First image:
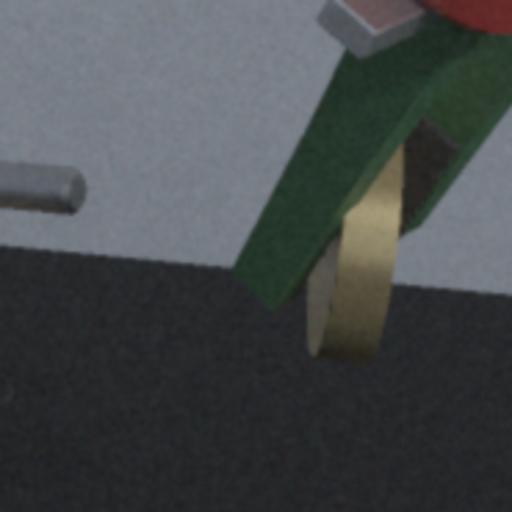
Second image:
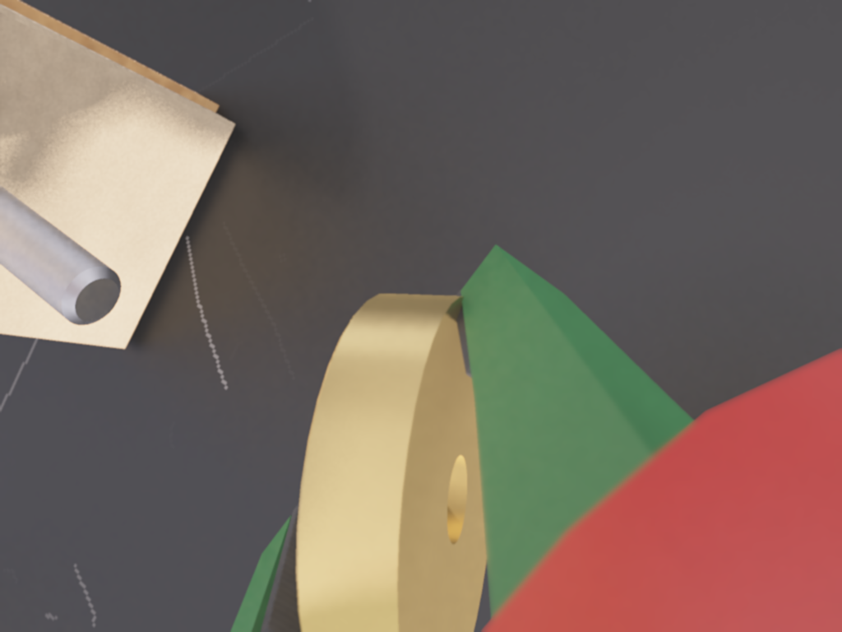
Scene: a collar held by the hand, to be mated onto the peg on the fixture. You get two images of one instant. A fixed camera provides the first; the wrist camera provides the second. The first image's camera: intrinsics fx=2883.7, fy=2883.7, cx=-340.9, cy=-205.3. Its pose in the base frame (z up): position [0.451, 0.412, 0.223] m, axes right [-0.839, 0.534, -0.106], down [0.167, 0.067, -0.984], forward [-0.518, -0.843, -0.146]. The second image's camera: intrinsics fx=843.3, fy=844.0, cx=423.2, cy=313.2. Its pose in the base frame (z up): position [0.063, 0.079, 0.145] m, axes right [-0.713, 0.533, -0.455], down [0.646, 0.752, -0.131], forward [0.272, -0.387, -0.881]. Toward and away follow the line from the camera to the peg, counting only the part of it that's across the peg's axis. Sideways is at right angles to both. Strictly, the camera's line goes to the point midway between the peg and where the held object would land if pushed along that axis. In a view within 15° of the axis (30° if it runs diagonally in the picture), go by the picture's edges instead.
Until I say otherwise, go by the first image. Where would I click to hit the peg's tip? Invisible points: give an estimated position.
(78, 191)
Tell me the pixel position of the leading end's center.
(326, 231)
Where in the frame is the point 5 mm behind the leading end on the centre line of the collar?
(355, 235)
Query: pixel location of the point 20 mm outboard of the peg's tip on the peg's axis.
(177, 200)
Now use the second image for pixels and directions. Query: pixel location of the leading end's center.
(376, 491)
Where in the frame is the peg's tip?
(97, 300)
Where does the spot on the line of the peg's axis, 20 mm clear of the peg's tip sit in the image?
(191, 374)
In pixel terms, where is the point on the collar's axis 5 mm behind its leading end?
(419, 495)
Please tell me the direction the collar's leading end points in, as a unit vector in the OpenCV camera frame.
[-0.96, -0.04, 0.26]
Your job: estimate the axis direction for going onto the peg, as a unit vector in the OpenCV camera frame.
[-0.76, -0.46, 0.46]
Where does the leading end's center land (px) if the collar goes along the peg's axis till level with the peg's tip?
(121, 295)
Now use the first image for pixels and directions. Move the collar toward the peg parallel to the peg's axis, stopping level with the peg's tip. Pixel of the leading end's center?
(83, 207)
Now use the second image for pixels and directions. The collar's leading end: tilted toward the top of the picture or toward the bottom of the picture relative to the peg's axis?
Down
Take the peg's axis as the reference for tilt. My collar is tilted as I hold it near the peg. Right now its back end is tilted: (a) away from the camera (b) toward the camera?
a
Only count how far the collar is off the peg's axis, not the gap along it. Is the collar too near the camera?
No
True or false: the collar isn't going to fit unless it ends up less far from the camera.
True
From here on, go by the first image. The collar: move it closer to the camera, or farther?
Closer
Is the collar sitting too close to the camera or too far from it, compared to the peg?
Too far
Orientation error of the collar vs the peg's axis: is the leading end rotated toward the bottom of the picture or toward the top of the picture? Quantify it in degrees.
Up, 2.9°
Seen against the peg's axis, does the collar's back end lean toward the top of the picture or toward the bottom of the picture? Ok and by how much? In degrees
Down, 2.9°
